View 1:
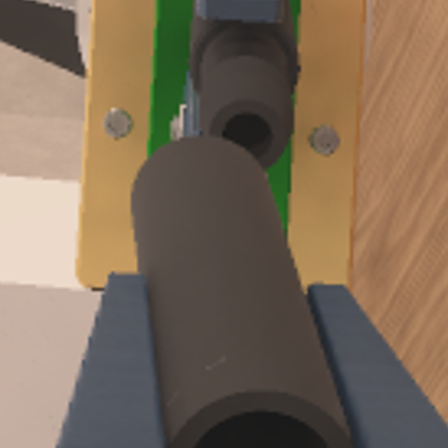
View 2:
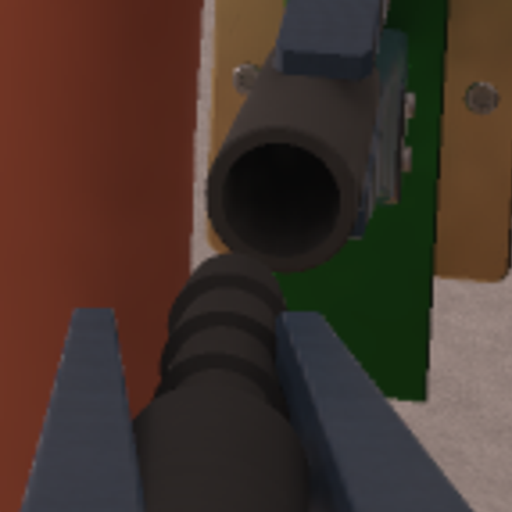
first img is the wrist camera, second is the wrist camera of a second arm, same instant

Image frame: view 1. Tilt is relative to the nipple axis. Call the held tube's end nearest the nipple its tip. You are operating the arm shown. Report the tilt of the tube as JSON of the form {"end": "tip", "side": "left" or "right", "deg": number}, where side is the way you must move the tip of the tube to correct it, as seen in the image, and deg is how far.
{"end": "tip", "side": "right", "deg": 5}
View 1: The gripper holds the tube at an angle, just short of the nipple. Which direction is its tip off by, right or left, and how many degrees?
Left, 5 degrees
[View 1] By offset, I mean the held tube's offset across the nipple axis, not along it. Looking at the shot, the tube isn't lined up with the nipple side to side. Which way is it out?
Left
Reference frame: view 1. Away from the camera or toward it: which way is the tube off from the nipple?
away
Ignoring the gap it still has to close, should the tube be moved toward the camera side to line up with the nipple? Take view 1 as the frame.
Yes
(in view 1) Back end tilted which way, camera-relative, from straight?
Away from the camera.
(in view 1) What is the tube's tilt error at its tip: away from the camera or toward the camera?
The tip is off by 4° toward the camera.
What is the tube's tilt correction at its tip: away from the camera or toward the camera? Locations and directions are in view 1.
The tip needs 4° away from the camera.
